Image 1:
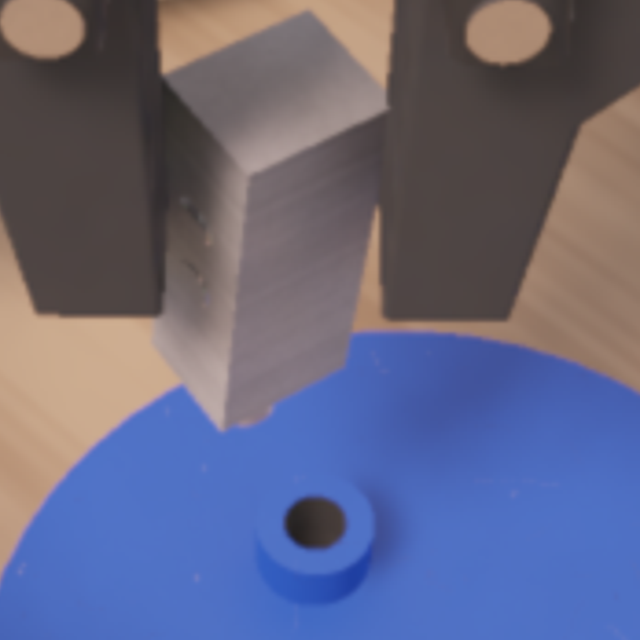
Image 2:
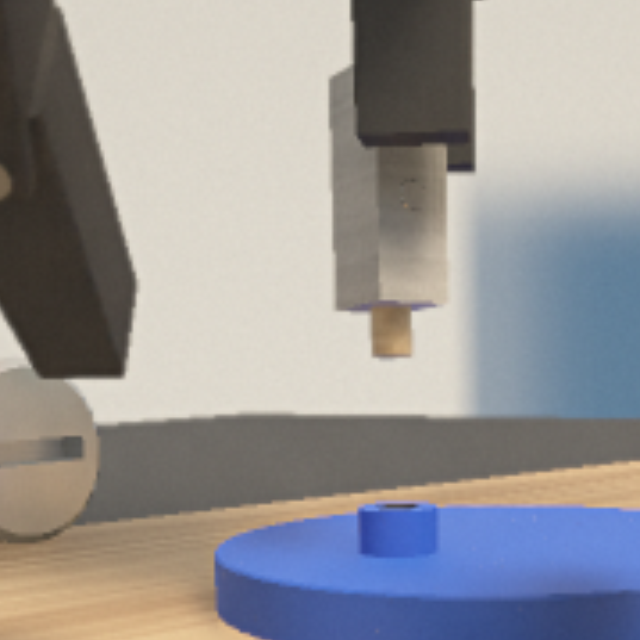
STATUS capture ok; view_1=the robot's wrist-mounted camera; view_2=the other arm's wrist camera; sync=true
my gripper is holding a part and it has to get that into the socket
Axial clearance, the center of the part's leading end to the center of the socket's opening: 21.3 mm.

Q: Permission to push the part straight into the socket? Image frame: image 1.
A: No. Tilt the part's top 4° left, pivoting on its lower end. Move the part 6.9 mm right. Then push it straight in.
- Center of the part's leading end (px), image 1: (243, 400)
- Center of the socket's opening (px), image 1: (315, 523)
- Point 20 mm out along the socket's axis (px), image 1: (321, 407)
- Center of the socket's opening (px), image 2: (397, 506)
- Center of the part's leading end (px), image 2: (391, 356)
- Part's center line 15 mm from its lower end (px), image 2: (389, 242)
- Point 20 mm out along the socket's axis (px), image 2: (394, 366)
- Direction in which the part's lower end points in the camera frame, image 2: [0.02, 0.99, 0.14]
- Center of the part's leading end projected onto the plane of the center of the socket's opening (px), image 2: (395, 512)
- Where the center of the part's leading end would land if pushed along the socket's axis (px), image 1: (244, 524)
